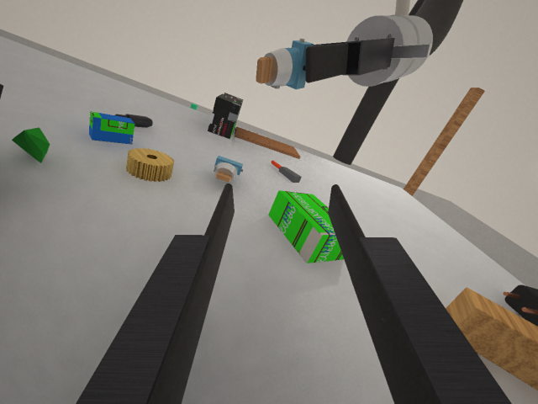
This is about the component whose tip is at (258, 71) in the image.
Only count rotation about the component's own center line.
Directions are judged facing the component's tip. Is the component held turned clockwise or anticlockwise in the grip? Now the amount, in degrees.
Clockwise, 15°
